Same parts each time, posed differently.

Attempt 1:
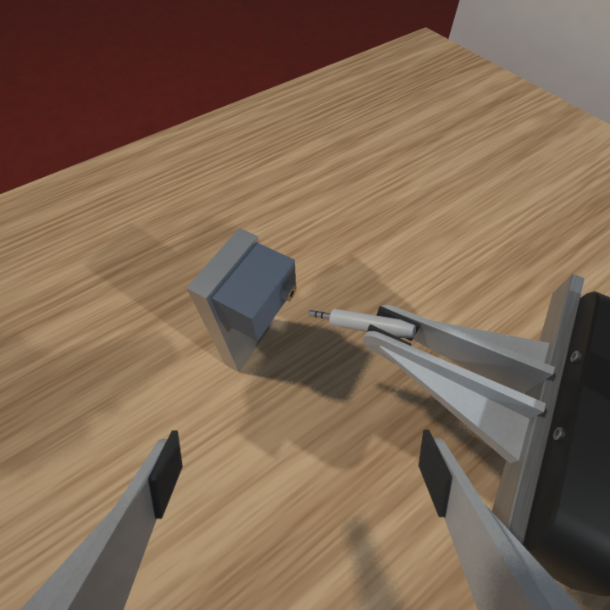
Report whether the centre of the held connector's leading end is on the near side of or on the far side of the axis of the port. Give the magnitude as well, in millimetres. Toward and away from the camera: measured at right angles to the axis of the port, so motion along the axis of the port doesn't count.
near side, 2.5 mm

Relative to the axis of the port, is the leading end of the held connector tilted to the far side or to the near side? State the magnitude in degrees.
far side, 17 degrees

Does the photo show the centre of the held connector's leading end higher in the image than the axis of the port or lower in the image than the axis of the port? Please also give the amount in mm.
lower, 4.9 mm
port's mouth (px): [291, 293]
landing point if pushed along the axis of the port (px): [286, 301]

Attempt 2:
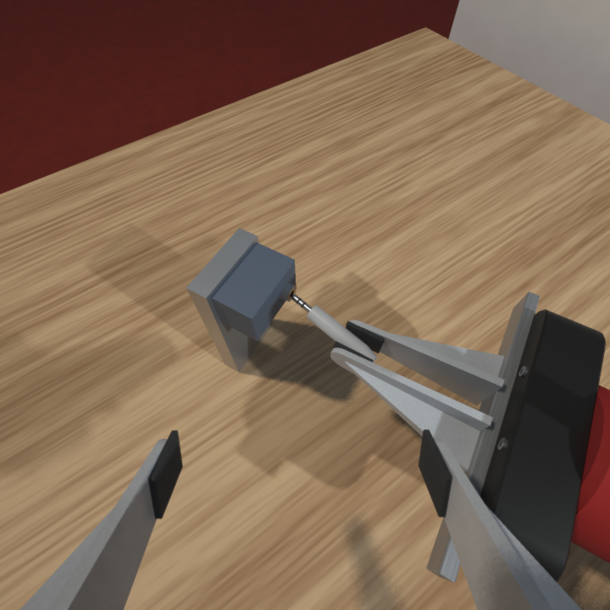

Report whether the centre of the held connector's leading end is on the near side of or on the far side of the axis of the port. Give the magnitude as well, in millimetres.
far side, 0.9 mm

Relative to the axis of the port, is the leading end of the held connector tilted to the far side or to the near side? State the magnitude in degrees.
far side, 5 degrees

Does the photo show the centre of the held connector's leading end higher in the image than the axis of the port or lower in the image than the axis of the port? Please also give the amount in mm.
lower, 0.9 mm
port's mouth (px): [291, 293]
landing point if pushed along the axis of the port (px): [291, 295]

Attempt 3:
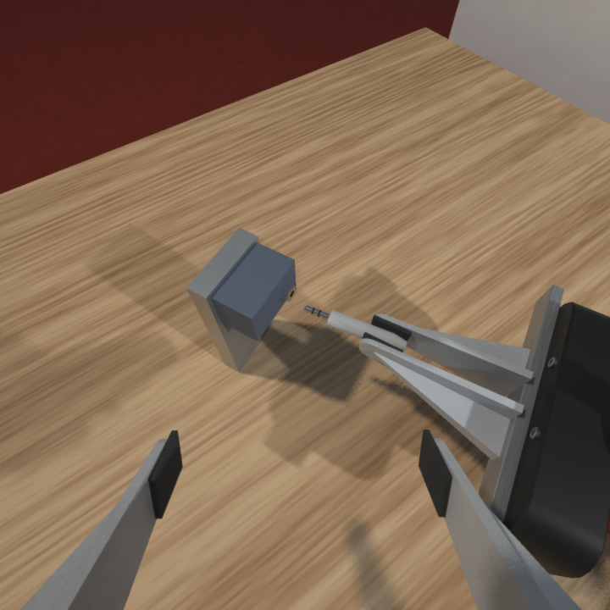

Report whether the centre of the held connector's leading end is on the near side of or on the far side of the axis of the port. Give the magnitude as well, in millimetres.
near side, 0.1 mm

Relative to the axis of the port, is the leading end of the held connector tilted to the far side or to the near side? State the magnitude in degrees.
near side, 3 degrees

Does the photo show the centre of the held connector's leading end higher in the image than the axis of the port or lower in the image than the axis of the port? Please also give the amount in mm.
lower, 3.6 mm
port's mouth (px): [291, 293]
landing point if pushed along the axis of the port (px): [288, 299]

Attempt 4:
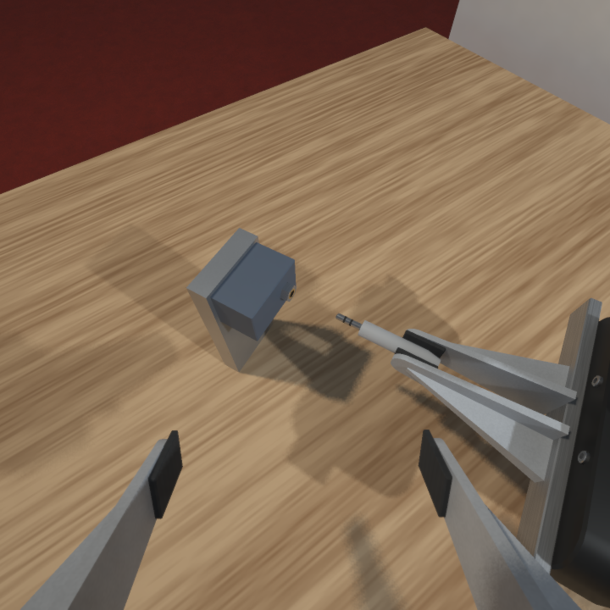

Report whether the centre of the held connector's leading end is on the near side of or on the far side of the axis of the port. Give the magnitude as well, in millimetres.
0.0 mm

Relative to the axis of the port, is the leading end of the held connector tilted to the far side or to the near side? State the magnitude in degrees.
0 degrees

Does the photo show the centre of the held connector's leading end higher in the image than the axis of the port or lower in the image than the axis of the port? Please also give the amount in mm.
0.0 mm
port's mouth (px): [291, 293]
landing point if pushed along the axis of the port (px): [291, 293]

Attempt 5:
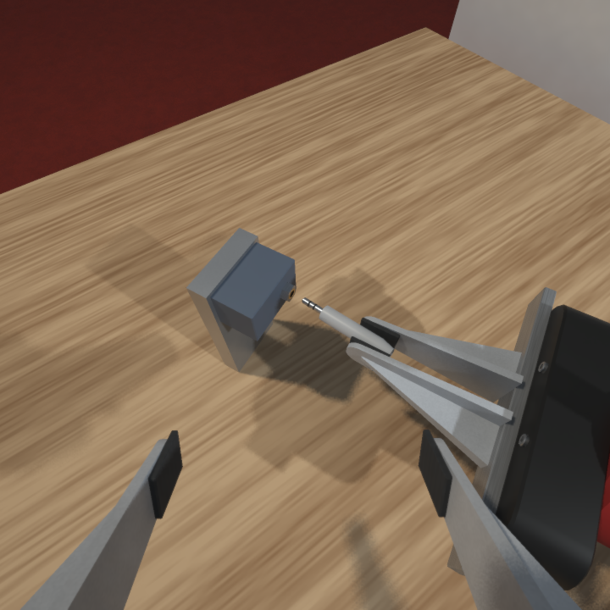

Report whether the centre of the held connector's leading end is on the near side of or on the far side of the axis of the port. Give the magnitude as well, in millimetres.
far side, 2.9 mm

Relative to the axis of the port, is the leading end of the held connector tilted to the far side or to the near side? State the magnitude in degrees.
far side, 9 degrees

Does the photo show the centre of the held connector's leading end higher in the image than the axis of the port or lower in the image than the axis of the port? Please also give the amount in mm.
lower, 0.2 mm
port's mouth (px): [291, 293]
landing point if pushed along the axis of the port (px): [293, 294]

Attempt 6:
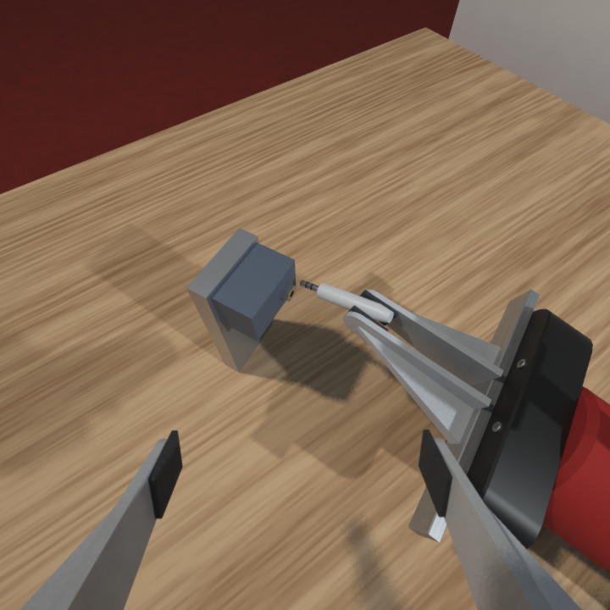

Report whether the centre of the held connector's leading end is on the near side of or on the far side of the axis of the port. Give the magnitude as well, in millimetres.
far side, 4.5 mm

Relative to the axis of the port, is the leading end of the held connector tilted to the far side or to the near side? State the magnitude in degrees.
far side, 18 degrees

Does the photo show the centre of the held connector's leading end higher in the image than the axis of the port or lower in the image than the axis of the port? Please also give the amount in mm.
higher, 7.6 mm
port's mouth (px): [291, 293]
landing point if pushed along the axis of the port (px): [300, 282]

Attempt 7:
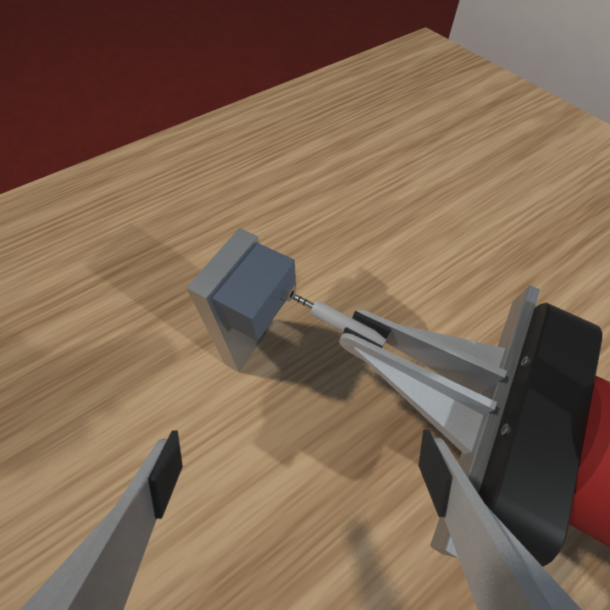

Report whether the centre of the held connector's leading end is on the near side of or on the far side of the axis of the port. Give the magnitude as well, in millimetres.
far side, 1.6 mm

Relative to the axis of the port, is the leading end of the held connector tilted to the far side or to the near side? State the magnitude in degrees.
far side, 1 degree

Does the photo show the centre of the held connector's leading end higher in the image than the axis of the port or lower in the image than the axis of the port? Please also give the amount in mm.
lower, 0.8 mm
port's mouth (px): [291, 293]
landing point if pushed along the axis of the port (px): [292, 295]

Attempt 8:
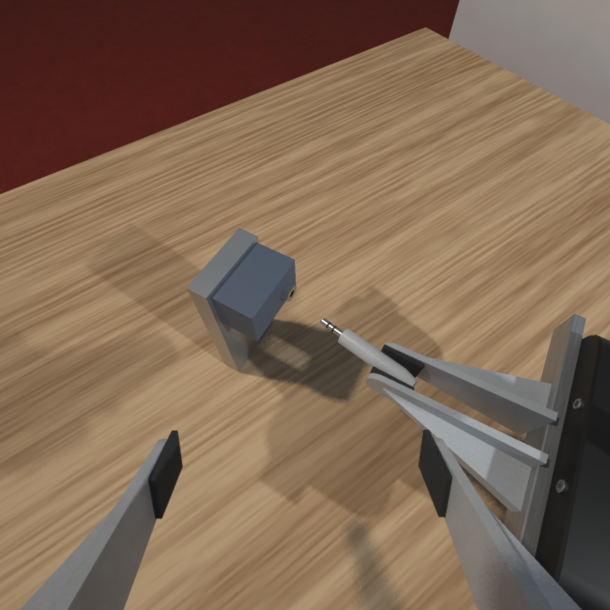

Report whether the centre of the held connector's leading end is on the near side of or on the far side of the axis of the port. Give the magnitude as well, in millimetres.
near side, 2.9 mm

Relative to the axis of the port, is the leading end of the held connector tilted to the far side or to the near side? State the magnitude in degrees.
far side, 10 degrees

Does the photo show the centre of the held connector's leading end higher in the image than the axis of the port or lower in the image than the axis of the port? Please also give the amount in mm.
lower, 5.5 mm
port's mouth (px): [291, 293]
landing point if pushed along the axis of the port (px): [285, 302]
